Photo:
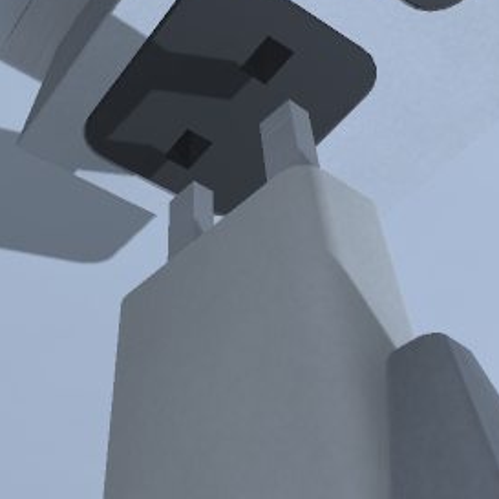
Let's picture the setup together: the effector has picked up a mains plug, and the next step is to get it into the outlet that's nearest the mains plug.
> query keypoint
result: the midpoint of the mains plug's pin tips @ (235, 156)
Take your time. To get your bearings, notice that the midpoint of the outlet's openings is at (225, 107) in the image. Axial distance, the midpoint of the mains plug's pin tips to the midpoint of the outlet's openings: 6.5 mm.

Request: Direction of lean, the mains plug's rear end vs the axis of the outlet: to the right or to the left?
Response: right
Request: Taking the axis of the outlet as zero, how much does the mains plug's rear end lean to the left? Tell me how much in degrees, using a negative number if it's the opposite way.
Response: -3
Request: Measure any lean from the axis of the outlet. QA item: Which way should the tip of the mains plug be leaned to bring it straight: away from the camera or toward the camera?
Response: The tip should be leaned 4° away from the camera.
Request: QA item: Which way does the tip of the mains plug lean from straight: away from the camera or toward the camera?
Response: The tip leans 4° toward the camera.
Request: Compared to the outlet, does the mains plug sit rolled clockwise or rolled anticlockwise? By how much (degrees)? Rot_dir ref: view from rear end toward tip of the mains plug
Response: 5° clockwise
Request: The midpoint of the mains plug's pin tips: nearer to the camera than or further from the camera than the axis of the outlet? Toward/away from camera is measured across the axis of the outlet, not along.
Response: further
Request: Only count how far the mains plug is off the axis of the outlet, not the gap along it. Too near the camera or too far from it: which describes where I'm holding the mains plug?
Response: Too far from it.
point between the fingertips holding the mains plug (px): (262, 440)
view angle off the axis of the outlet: 37°
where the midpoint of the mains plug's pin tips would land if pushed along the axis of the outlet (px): (234, 130)
